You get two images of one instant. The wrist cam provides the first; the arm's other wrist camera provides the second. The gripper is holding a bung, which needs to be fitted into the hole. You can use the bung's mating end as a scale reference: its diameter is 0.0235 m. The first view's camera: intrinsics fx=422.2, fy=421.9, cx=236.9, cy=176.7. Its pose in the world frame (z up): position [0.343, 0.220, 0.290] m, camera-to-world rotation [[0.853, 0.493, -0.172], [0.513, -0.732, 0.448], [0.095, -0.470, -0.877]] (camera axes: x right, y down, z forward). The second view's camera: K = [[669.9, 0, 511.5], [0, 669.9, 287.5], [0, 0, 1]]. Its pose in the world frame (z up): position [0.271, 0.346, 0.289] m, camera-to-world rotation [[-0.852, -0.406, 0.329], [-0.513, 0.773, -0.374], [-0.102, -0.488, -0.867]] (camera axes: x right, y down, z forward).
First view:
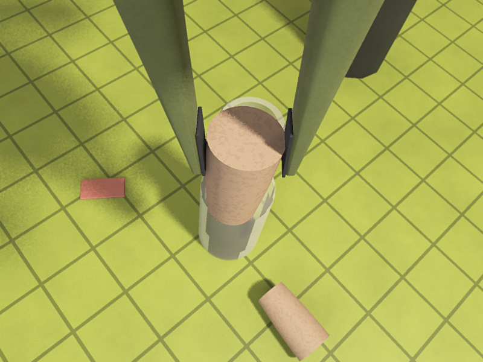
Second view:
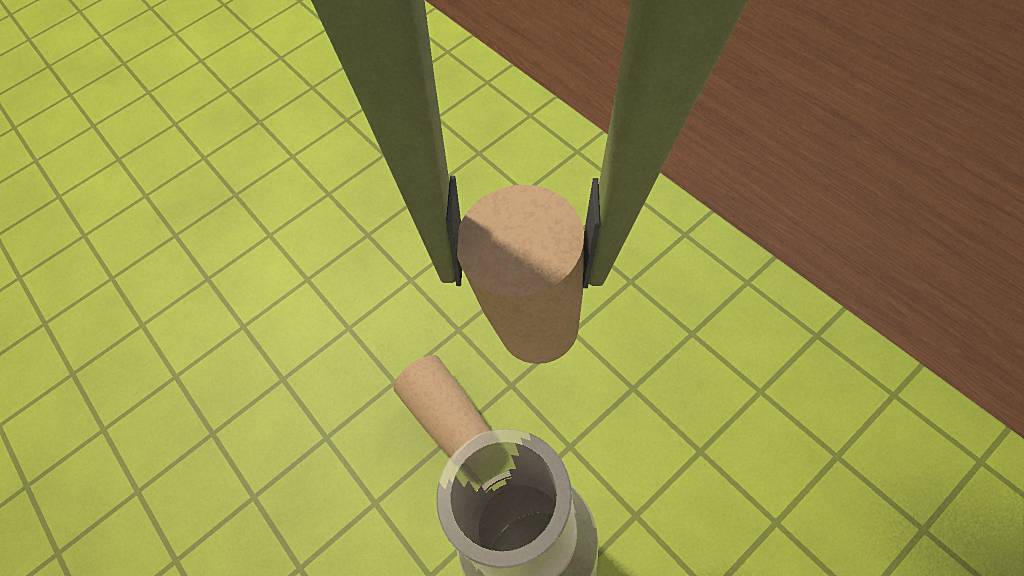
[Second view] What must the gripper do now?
Swing the bung's rear end 3° to the far side, pivoting on its tip. Move the bung 18 mm left and 37 mm to the near side. Then guide it straight in.
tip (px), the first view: (231, 202)
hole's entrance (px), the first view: (251, 123)
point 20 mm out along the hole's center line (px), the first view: (258, 94)
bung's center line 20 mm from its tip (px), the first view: (237, 176)
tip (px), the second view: (538, 326)
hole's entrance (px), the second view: (503, 494)
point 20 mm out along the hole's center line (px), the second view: (491, 472)
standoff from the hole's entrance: 2 mm
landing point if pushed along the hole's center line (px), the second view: (539, 330)
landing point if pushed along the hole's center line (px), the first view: (231, 204)
